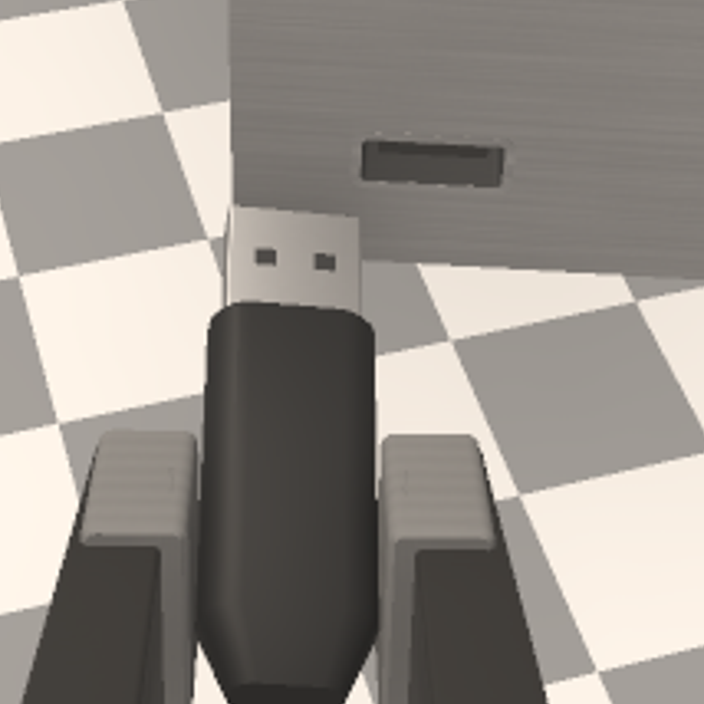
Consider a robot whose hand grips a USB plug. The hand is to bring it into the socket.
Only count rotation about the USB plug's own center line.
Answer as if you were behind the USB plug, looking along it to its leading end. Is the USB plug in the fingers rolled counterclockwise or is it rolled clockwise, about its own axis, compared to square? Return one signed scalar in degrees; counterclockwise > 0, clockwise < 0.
-7
